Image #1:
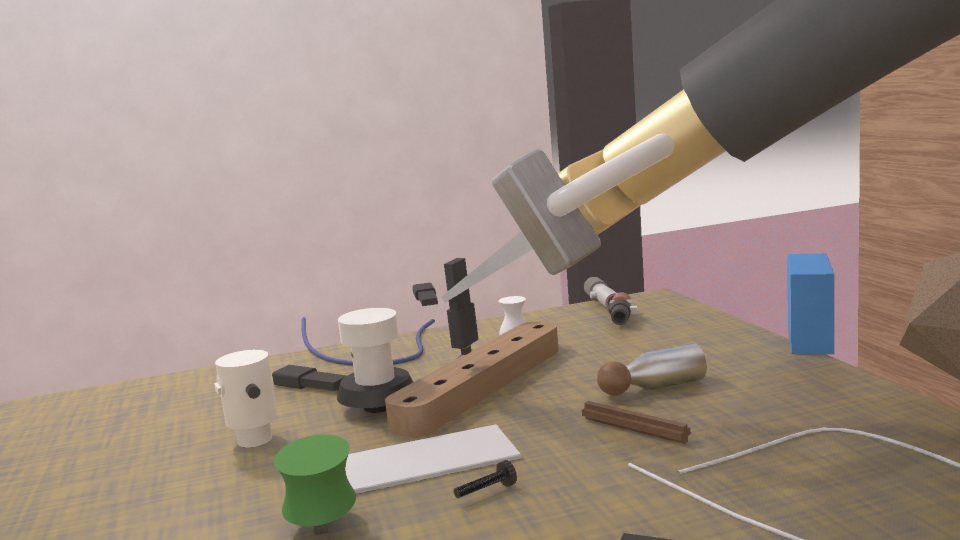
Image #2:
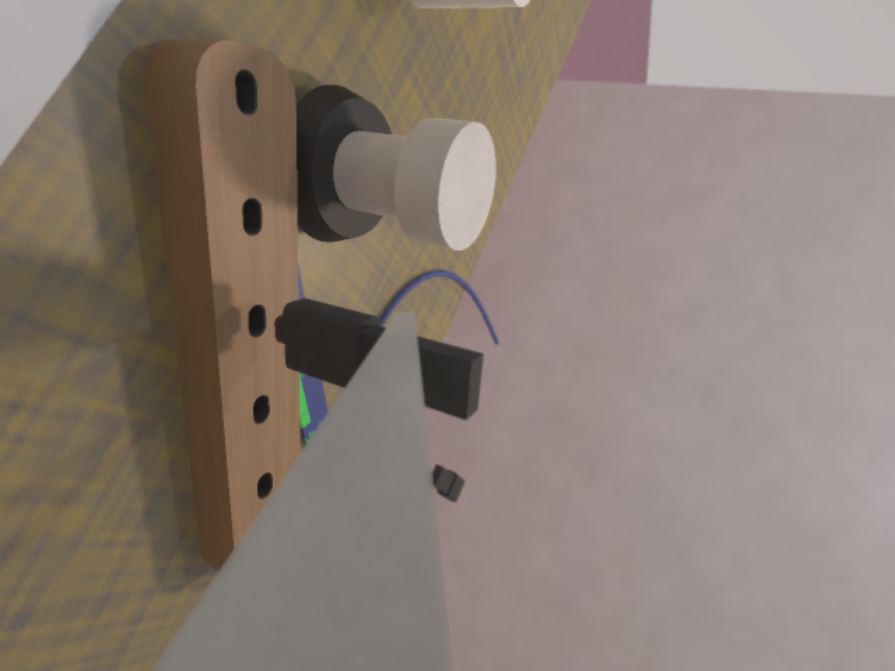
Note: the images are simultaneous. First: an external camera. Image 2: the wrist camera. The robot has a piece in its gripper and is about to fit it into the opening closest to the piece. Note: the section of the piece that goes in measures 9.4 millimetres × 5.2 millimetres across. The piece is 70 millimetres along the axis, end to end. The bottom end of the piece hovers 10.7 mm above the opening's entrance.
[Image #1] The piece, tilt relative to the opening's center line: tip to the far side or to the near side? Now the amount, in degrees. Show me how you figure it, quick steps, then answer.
If it were straight, the piece would be seen about 72° from end-on
It's seen about 69° from end-on
Its rear end leans 72 - 69 = 3° to the near side, so its tip points to the far side
=> 3° to the far side
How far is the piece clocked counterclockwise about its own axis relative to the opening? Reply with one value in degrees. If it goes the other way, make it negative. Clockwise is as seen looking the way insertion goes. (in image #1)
-1
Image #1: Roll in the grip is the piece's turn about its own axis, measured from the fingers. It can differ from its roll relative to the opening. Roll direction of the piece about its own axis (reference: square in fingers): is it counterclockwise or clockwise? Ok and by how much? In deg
6° clockwise
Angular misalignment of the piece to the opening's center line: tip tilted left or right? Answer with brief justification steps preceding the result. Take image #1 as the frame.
Tip at (466, 352)
50 mm back along its center line: (458, 288)
If it were straight, that would be at (459, 287)
The difference has a component of 2.0 px left
At about 1.39 px/mm, that's 2.0 / 1.39 = 1.4 mm
Its rear end leans asin(1.4 / 50) = 2° that way, so its tip points right
=> right
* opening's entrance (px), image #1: (468, 366)
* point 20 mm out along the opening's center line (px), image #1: (465, 340)
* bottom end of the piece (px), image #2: (280, 328)
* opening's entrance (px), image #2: (257, 321)
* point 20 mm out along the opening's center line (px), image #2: (301, 337)
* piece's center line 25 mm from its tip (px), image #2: (340, 346)
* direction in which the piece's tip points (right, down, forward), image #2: [-0.87, -0.23, 0.44]
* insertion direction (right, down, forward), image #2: [-0.87, -0.27, 0.42]
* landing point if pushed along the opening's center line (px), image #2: (257, 320)
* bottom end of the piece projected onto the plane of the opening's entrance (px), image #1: (467, 366)
